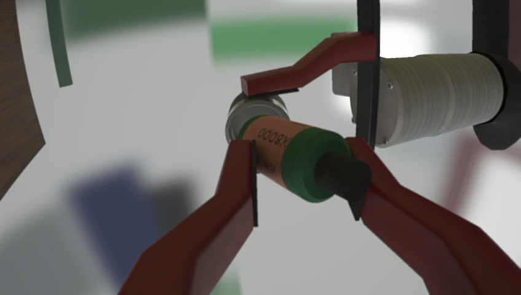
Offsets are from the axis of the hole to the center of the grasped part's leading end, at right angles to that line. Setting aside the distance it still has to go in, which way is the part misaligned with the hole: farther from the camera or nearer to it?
Nearer
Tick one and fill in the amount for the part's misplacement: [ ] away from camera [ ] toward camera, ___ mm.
Toward camera, 7.2 mm
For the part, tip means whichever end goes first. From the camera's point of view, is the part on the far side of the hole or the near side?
The near side
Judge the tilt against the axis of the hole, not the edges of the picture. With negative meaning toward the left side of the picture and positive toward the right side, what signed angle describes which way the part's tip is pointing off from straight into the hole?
-27°
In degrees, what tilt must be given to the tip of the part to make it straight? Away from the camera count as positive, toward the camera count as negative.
-12°
